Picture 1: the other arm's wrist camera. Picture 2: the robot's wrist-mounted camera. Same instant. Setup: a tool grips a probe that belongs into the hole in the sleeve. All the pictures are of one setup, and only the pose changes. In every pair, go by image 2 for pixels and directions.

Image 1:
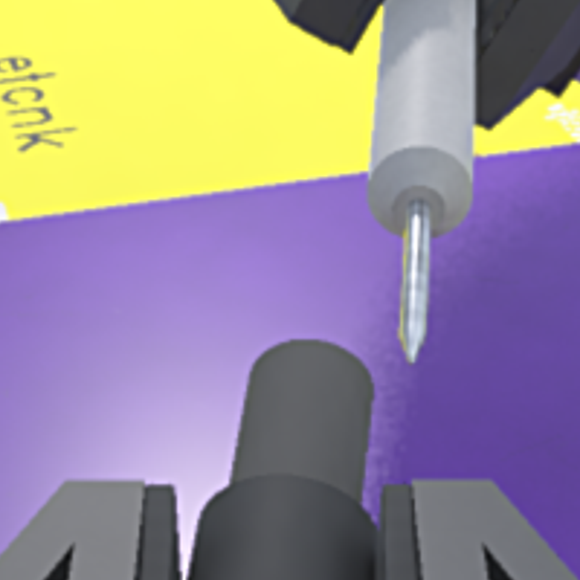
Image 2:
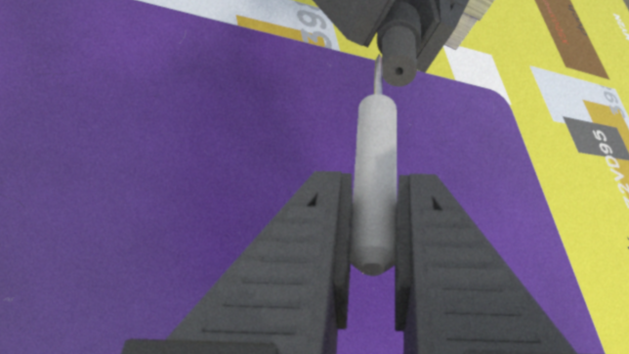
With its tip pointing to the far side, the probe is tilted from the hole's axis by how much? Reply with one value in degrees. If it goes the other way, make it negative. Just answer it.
-3
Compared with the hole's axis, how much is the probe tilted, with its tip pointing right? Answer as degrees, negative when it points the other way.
0
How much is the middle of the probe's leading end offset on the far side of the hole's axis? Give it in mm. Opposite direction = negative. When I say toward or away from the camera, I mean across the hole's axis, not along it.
-5.0
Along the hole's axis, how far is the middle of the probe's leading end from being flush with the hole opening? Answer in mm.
0.9 mm

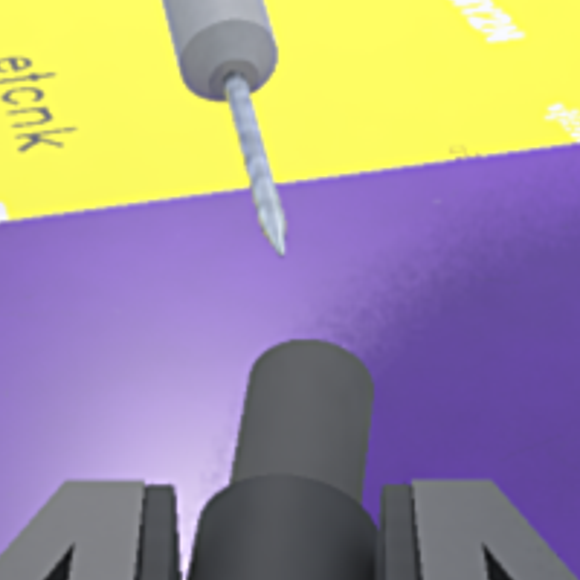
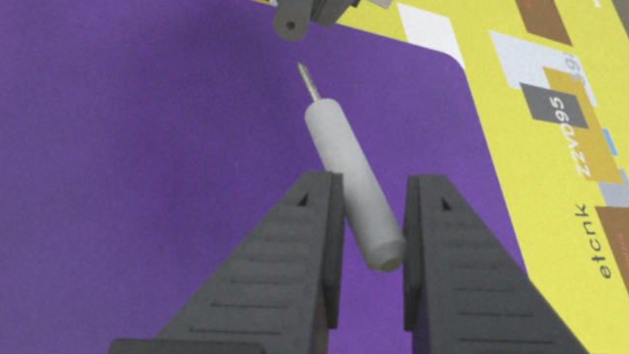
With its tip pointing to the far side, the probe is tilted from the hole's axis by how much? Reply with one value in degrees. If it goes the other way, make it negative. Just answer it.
6
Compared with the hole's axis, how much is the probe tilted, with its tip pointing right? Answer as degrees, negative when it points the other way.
-20
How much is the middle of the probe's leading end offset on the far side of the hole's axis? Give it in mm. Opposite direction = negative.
0.2
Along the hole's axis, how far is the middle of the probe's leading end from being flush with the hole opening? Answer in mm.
13.1 mm

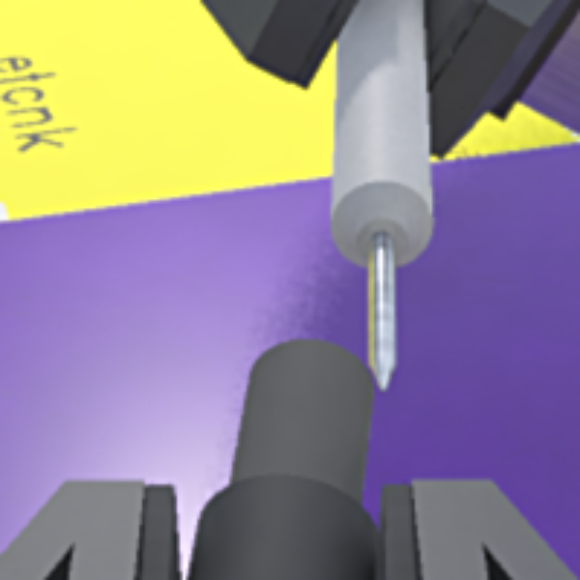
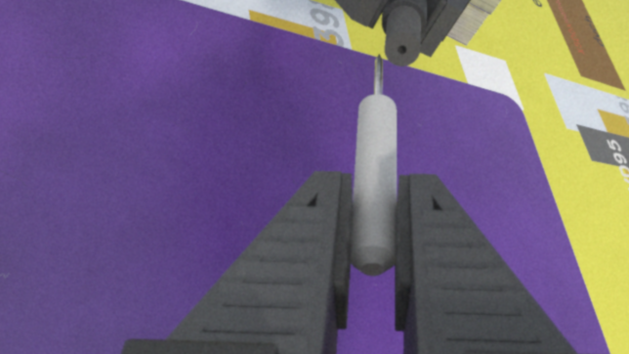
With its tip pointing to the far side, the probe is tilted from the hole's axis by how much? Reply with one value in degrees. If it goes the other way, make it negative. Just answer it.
-5
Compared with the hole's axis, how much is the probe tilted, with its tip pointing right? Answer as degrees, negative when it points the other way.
-3
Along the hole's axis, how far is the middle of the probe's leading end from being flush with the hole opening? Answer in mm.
2.8 mm

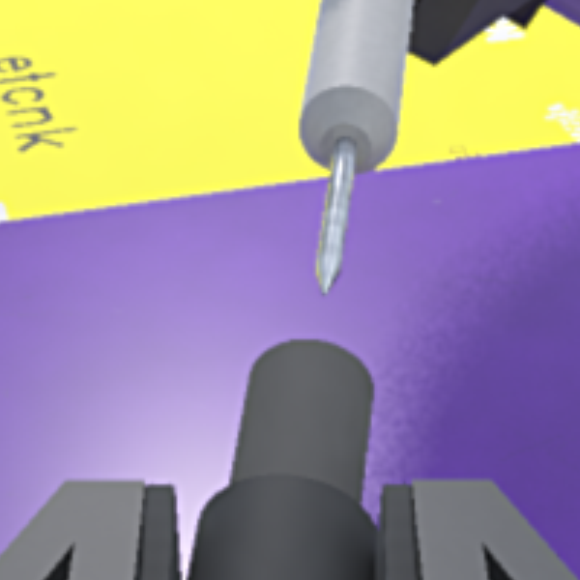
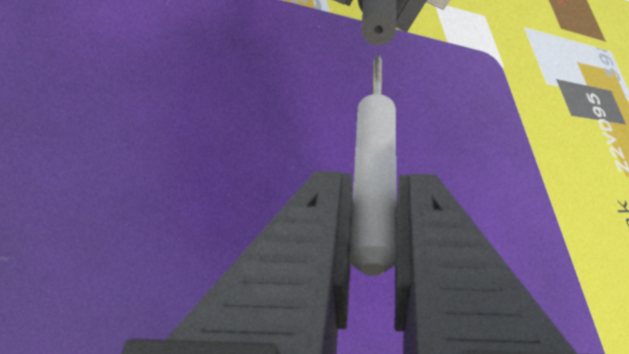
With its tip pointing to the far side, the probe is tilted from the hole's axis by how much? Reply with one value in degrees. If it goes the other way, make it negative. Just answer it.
0
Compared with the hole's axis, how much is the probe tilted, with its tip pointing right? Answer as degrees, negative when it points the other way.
0
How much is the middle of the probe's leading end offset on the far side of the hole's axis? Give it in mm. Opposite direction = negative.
0.1
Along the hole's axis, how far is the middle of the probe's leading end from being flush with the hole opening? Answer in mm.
10.0 mm

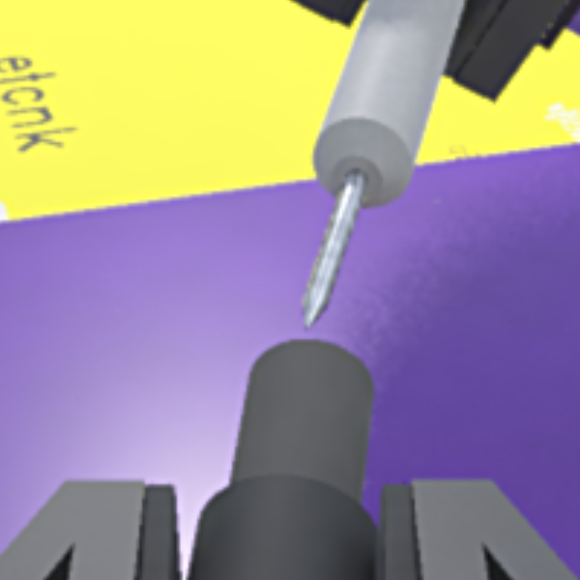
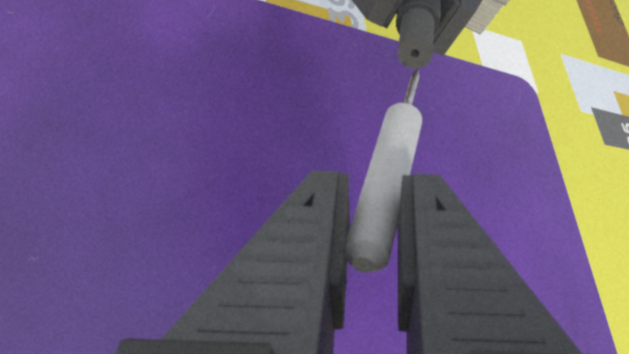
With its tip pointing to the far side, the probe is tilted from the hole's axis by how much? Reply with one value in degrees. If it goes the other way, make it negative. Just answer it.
2
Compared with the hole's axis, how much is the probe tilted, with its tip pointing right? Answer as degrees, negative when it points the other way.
6
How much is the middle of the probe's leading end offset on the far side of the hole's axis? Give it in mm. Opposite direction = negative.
0.4
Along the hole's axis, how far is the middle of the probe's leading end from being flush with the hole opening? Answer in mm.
6.1 mm
